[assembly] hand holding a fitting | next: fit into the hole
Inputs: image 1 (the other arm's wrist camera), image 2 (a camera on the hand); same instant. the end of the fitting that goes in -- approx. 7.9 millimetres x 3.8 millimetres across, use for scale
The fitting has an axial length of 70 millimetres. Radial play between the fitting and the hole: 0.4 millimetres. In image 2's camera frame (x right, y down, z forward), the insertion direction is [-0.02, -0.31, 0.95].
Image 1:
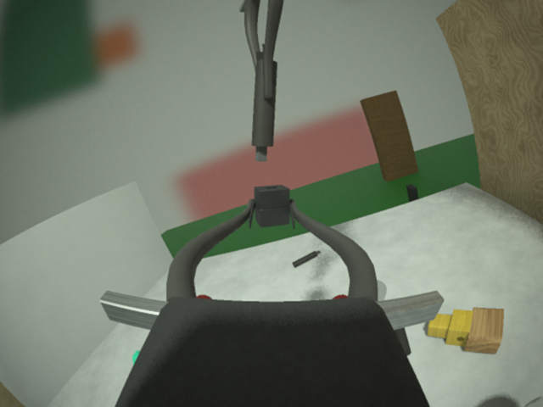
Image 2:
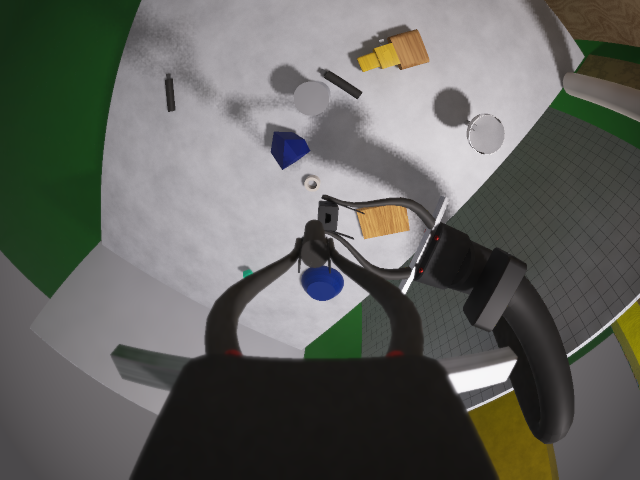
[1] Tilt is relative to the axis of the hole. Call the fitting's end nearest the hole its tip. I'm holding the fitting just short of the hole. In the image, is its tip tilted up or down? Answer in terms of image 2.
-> Down
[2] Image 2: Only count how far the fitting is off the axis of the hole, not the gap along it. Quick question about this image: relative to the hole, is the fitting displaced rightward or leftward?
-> It's displaced leftward.
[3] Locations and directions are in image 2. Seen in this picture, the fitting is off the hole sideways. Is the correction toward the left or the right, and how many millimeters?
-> Toward the right, 11.1 mm
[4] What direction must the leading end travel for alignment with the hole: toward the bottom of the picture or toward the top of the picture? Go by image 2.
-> Up
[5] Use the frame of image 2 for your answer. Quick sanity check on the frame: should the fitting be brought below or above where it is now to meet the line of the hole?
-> Above
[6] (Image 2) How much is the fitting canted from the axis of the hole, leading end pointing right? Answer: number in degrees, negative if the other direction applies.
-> -0.4
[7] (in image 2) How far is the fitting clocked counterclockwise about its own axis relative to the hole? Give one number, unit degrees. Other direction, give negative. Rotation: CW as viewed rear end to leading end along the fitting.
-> 3.3
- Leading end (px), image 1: [261, 161]
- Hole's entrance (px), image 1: [271, 187]
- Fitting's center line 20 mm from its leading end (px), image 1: [263, 131]
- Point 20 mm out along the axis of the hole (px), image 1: [270, 156]
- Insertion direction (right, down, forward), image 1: [0.02, 0.97, 0.26]
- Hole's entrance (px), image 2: [328, 218]
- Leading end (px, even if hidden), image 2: [314, 226]
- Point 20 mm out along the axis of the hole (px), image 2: [329, 224]
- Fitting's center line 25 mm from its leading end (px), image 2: [314, 234]
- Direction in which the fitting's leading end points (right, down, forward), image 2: [-0.02, -0.24, 0.97]
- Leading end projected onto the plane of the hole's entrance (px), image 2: [314, 221]
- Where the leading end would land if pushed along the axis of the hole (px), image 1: [262, 185]
